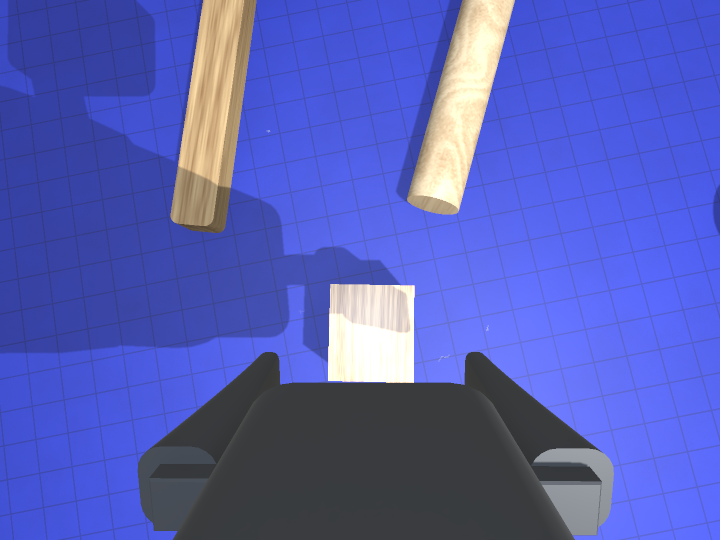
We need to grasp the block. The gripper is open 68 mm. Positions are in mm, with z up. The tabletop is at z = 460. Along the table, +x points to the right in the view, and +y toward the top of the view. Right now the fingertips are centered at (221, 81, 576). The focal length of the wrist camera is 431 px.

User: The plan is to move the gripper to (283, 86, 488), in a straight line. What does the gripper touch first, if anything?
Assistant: The block

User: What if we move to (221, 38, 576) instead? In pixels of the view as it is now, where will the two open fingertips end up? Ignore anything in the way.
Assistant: (277, 496) and (467, 498)

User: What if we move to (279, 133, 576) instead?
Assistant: (435, 236) and (617, 234)

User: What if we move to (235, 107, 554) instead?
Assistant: (324, 307) and (484, 306)

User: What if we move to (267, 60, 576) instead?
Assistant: (404, 433) and (594, 434)
